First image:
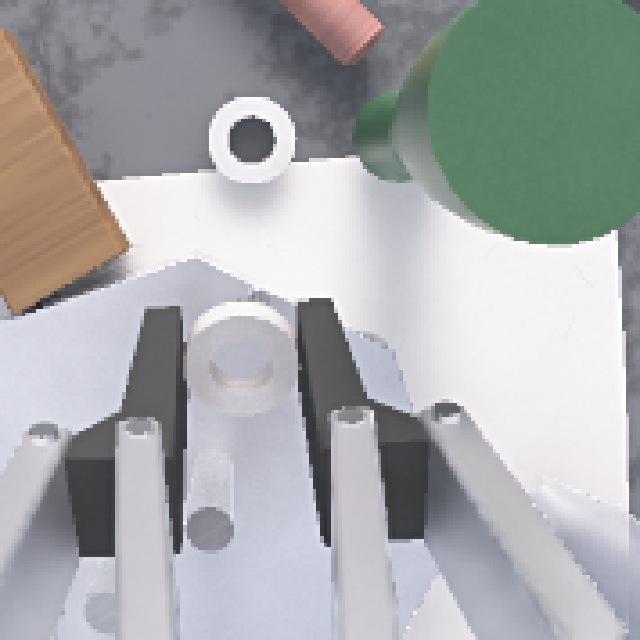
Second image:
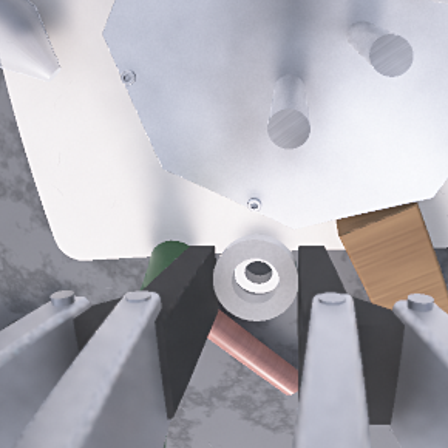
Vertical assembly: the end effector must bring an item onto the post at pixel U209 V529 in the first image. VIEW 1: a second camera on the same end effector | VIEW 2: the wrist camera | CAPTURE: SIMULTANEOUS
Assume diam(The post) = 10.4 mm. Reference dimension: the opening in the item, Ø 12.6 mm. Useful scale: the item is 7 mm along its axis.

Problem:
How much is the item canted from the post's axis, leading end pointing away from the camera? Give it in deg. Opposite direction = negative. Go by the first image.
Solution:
-18
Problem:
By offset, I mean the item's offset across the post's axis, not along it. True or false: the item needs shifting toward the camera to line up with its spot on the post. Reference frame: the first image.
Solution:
False
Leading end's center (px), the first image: (241, 350)
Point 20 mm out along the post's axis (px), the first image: (207, 564)
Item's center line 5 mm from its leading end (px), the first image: (241, 362)
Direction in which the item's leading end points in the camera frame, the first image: [-0.06, -0.34, 0.94]
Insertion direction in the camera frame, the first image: [-0.04, -0.03, 1.00]
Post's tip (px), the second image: (288, 129)
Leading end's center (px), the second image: (257, 274)
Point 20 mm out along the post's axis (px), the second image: (288, 158)
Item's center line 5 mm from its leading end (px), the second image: (255, 279)
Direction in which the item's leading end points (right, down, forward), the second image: [0.07, -0.35, 0.94]
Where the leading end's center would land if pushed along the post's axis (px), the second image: (258, 264)
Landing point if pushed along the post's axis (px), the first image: (241, 346)
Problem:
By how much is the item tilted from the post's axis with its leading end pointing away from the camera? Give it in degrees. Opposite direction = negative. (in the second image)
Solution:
18
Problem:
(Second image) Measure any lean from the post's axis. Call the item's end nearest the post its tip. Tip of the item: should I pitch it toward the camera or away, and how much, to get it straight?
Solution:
Toward, 18°
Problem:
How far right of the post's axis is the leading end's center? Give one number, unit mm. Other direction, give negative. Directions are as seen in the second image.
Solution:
-5
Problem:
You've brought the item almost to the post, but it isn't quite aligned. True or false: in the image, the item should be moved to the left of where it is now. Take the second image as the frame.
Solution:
False
